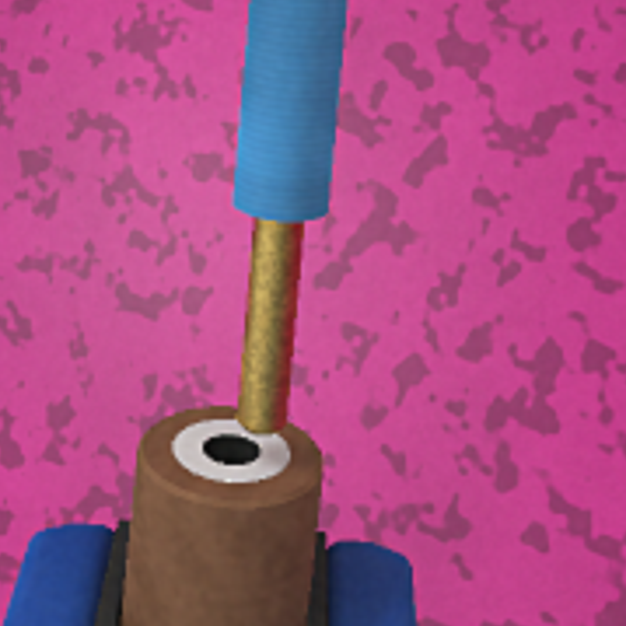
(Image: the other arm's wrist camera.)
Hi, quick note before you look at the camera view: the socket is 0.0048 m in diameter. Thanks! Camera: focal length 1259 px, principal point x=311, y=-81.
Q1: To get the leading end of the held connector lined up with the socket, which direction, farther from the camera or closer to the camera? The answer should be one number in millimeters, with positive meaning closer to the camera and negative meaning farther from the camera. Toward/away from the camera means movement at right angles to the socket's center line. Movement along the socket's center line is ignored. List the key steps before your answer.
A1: Leading end at x=261, y=426, socket at x=231, y=450
Gap along the axis ≈ 2.6 mm
Pushed straight in, it lands at x=257, y=458
Its miss has a component of 5.5 px closer to the camera
Scale that way ≈ 6.63 px/mm
Offset = 5.5 / 6.63 = 0.8 mm
Answer: -0.8
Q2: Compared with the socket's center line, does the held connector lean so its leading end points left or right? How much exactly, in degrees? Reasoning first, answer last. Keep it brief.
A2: Leading end at x=261, y=426
30 mm back along its center line: x=294, y=53
If it were straight, that would be at x=300, y=55
The difference has a component of 6.5 px left
At about 13.04 px/mm, that's 6.5 / 13.04 = 0.5 mm
Its back end leans asin(0.5 / 30) = 1° that way, so its leading end points right
Answer: 1° right
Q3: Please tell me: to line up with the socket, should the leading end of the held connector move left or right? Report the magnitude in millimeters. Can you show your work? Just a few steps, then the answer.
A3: Leading end at x=261, y=426, socket at x=231, y=450
Gap along the axis ≈ 2.6 mm
Pushed straight in, it lands at x=257, y=458
Its miss has a component of 27.0 px right
Scale that way ≈ 12.58 px/mm
Offset = 27.0 / 12.58 = 2.1 mm
Answer: 2.1 mm left
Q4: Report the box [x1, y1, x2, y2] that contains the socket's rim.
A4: [202, 434, 261, 466]
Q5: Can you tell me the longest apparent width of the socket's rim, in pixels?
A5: 59
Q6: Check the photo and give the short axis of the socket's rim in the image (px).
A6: 31
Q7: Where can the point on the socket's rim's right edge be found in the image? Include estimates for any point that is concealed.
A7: x=261, y=453
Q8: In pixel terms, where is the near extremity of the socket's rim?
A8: x=229, y=465
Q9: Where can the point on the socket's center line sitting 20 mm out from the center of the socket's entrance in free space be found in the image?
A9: x=256, y=208
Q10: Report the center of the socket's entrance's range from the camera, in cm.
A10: 10.9 cm
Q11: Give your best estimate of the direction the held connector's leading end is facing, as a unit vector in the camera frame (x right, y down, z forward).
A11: [-0.09, 0.99, 0.09]
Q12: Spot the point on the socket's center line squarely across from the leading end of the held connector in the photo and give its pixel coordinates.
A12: x=234, y=418
